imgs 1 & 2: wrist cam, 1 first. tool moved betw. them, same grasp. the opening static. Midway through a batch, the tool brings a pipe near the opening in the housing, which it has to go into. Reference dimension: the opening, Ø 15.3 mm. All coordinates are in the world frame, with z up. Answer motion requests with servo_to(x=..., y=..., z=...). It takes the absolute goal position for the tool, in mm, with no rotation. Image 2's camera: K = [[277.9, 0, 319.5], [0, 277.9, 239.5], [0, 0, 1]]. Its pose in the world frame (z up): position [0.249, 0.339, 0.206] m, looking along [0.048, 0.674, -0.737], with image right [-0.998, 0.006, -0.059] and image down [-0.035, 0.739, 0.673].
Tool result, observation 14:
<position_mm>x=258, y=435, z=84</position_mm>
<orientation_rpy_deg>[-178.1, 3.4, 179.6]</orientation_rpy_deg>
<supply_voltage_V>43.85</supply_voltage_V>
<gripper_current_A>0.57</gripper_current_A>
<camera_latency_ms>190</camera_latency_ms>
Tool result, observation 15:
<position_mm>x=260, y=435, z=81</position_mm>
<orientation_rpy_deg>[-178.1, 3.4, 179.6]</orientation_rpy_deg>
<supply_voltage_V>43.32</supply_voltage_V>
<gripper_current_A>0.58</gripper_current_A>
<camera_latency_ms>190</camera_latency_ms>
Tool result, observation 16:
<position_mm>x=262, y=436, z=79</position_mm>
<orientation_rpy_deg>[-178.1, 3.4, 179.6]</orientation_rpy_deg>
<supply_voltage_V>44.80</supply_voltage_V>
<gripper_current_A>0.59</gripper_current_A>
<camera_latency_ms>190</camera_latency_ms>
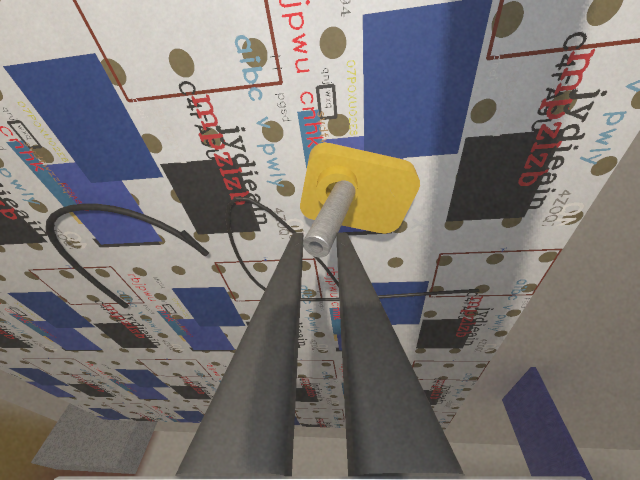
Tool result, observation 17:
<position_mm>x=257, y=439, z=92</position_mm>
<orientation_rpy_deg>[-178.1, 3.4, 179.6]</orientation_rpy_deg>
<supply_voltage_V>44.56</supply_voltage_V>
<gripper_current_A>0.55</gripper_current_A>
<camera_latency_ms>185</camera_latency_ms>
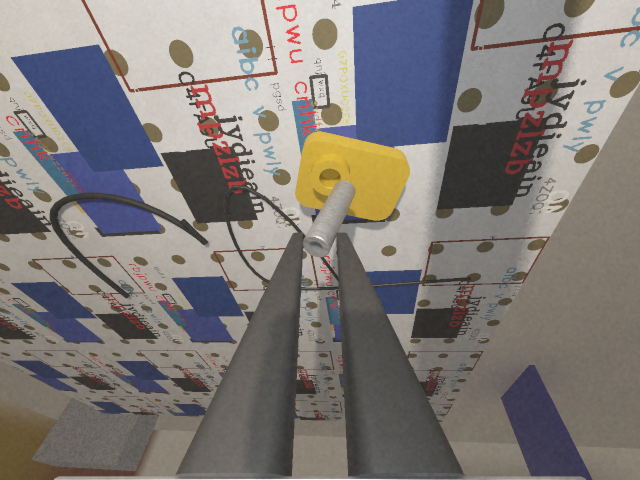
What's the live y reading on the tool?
439 mm
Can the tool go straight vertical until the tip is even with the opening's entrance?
servo_to(x=257, y=439, z=75)
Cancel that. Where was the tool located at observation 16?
x=262, y=436, z=79
